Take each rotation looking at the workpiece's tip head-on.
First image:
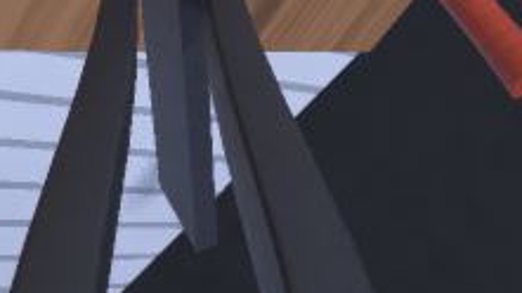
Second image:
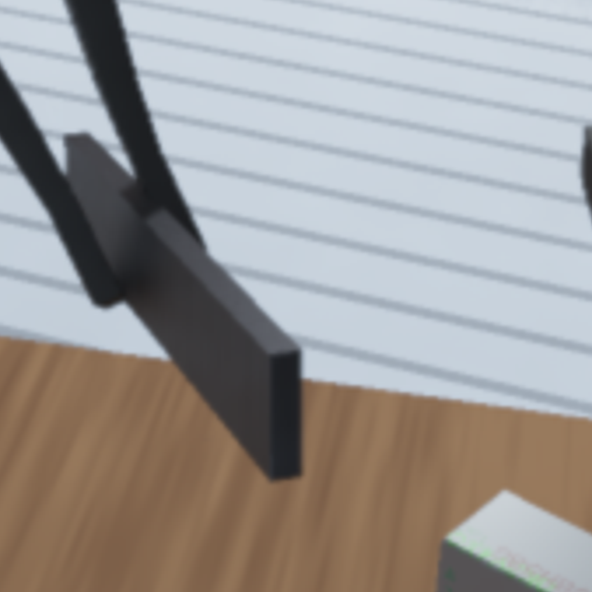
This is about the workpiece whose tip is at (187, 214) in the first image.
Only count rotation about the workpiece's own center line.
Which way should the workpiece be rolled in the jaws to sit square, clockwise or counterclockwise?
counterclockwise

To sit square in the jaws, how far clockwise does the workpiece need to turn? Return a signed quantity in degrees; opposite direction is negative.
-23
